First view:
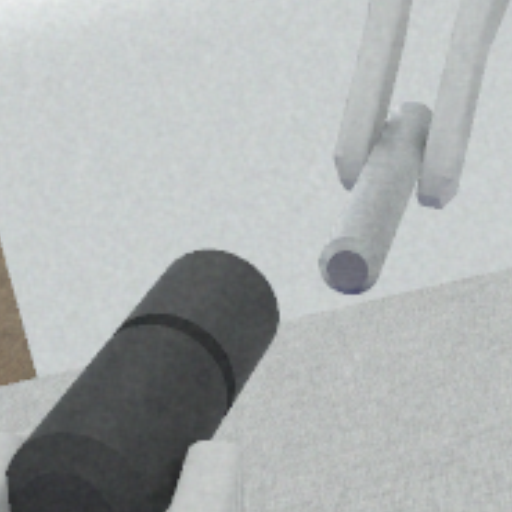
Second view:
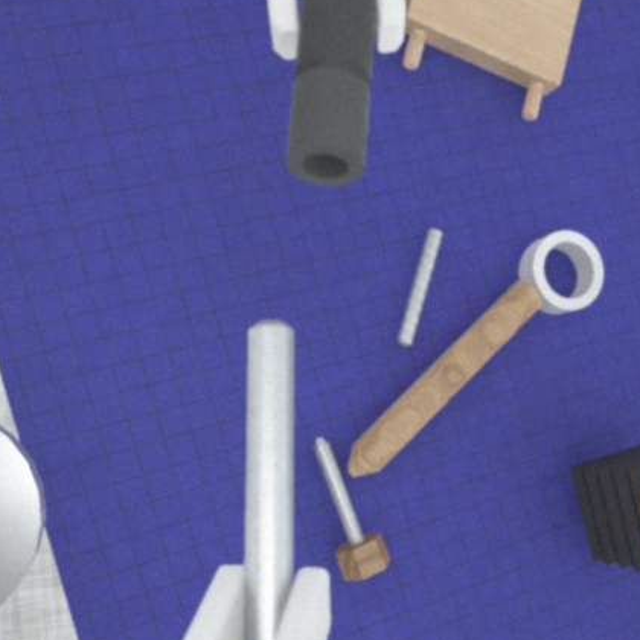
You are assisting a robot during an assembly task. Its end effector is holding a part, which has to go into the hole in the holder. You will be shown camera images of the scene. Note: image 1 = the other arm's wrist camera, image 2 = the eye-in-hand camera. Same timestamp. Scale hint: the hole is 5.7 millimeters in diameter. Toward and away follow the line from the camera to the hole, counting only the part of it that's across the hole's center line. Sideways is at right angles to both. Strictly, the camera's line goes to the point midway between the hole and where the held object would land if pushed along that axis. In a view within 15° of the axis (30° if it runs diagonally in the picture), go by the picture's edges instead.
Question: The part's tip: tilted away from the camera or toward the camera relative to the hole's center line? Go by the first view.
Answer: toward
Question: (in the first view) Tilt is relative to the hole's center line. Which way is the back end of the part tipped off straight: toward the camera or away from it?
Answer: The back end is tipped away from the camera.
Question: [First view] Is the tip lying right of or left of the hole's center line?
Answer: right
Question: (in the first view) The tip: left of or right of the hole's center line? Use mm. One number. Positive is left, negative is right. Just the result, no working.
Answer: -7.0
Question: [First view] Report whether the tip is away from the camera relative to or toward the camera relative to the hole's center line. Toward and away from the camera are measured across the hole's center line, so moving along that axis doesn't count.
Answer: away
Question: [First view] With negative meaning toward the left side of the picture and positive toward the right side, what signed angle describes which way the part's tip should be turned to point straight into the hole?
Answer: -2.3°
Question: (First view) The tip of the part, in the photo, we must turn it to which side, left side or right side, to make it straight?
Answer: left
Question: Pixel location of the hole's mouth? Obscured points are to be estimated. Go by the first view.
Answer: (217, 307)
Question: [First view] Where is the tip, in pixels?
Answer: (347, 270)
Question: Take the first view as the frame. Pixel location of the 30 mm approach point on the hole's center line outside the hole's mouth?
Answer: (323, 160)
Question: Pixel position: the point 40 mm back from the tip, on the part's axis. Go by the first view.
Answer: (410, 128)
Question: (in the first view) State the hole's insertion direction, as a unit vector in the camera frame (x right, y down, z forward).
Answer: [-0.24, 0.31, -0.92]
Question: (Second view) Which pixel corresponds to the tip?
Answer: (271, 324)
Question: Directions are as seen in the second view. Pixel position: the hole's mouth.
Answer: (325, 166)
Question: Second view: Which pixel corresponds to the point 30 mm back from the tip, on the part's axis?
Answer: (268, 581)
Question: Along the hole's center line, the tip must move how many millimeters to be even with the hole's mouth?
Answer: 18.7 mm
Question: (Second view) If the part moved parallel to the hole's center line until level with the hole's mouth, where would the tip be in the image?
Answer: (285, 184)
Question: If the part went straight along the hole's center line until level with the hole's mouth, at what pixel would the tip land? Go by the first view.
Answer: (285, 377)
